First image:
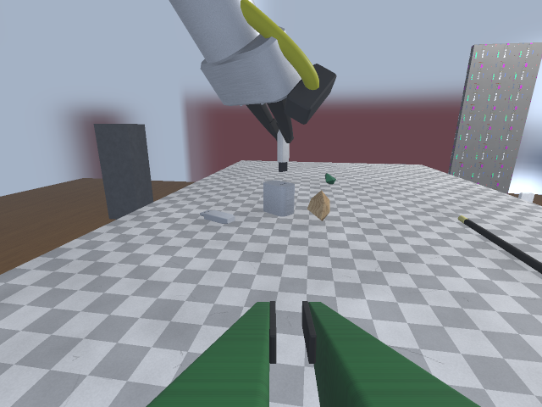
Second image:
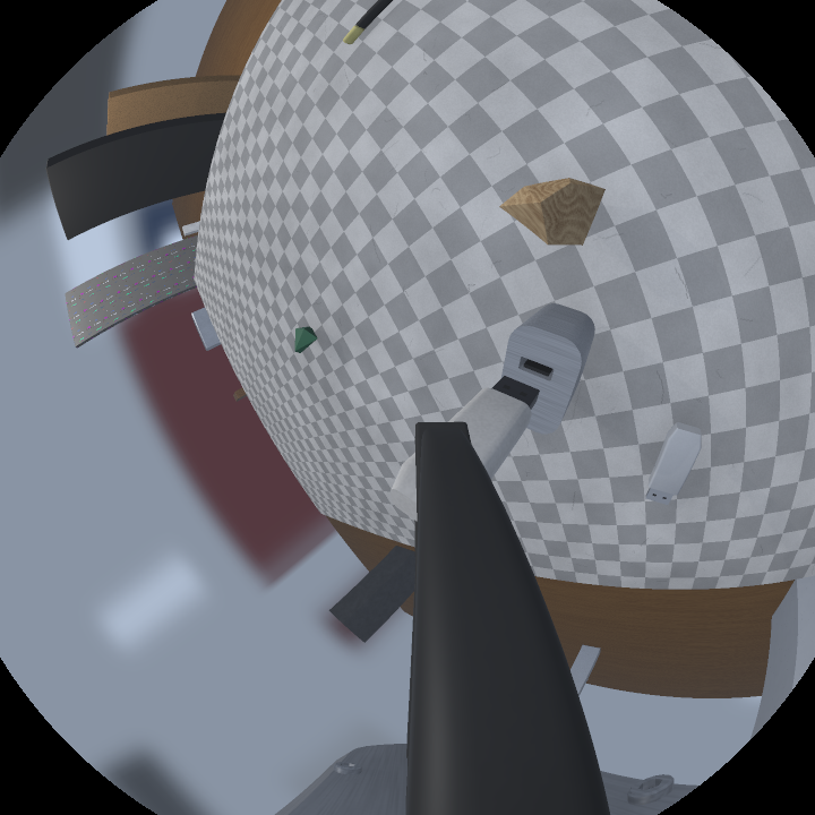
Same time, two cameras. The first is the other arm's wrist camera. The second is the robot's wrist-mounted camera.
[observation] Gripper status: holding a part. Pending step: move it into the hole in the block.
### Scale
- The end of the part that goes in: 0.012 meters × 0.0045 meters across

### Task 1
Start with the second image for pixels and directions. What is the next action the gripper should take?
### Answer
It's lined up and straight, so slide it straight in.
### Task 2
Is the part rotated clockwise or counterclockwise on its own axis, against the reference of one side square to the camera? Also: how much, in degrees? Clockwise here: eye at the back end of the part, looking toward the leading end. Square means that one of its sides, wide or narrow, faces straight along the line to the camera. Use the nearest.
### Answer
21 degrees counterclockwise
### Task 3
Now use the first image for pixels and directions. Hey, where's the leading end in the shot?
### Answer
(282, 171)
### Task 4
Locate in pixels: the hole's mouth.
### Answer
(282, 183)
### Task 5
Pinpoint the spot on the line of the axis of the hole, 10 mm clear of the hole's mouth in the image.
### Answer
(282, 175)
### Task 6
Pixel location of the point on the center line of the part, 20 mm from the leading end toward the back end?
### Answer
(283, 155)
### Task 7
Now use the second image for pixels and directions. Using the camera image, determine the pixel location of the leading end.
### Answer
(520, 388)
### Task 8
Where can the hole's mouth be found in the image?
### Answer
(535, 368)
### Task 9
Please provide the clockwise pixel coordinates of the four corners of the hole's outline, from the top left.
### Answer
(521, 356), (554, 369), (550, 381), (518, 368)
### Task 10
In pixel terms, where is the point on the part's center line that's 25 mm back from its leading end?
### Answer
(482, 433)
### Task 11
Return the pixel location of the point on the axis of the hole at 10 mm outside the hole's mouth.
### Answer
(526, 380)
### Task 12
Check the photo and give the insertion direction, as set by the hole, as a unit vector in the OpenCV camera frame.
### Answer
[0.63, -0.48, 0.61]
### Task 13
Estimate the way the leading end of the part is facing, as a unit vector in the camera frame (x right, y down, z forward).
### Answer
[0.63, -0.48, 0.61]
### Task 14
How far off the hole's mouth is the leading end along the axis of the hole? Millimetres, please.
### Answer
16 mm
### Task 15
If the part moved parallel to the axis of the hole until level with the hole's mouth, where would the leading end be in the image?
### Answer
(536, 368)
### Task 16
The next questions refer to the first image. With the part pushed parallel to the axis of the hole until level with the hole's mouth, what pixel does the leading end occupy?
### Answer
(282, 183)
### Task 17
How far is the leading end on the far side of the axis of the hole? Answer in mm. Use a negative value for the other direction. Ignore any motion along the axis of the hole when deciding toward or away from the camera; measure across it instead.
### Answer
0
